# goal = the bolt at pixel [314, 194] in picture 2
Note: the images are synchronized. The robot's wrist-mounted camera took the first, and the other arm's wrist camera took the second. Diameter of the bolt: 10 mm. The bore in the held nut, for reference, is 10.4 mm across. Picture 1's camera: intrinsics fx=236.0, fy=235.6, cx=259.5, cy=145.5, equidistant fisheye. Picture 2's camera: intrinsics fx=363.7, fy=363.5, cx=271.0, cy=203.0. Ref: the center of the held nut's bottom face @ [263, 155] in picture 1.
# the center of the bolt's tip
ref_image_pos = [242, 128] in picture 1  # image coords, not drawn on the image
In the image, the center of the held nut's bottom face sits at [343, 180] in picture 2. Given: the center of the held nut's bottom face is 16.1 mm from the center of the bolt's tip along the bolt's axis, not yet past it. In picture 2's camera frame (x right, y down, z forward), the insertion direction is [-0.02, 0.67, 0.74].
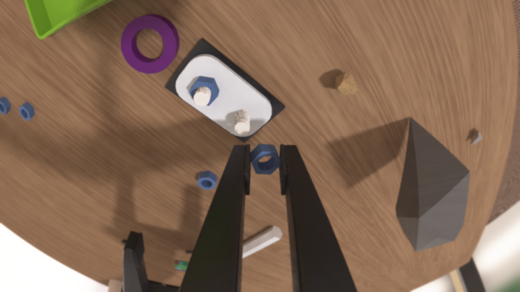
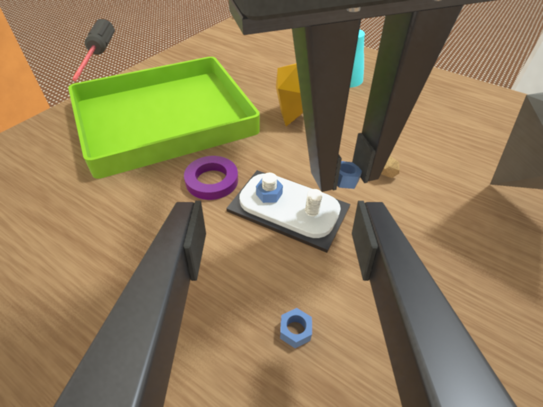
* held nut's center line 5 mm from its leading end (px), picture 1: [265, 159]
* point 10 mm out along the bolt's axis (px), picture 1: [241, 138]
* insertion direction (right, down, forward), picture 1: [-0.03, -0.64, 0.77]
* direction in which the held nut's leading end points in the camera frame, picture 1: [-0.20, -0.53, 0.82]
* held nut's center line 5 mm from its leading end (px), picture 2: [345, 173]
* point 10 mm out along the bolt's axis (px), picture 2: [316, 182]
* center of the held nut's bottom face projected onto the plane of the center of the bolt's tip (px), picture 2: [339, 199]
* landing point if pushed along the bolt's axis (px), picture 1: [262, 138]
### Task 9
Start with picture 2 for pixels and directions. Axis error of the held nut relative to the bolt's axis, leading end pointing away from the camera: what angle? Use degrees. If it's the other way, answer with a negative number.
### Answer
-11
